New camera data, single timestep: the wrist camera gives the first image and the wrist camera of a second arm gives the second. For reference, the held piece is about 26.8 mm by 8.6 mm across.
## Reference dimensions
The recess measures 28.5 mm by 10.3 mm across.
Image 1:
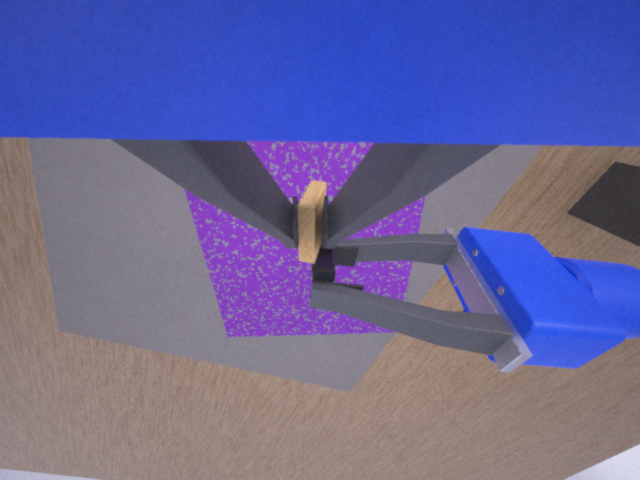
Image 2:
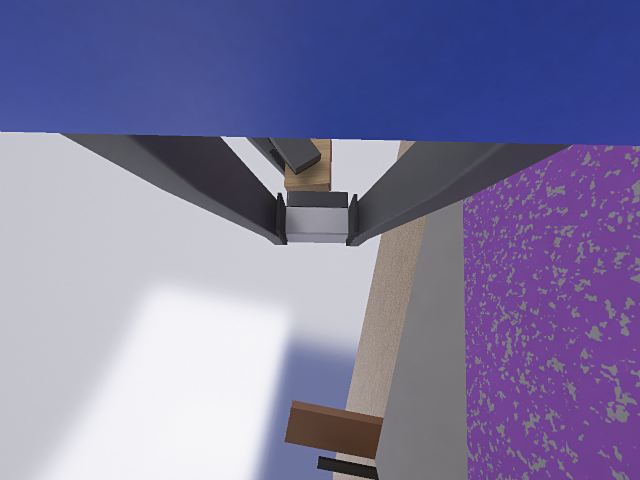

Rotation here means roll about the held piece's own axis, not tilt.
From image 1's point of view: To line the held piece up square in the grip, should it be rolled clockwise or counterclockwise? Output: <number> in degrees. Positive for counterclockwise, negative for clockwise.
14
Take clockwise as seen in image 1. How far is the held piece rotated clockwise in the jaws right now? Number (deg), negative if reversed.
14
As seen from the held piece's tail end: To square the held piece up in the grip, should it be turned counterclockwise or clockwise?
Counterclockwise
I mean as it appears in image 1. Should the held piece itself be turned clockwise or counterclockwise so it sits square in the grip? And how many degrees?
Counterclockwise, 14 degrees
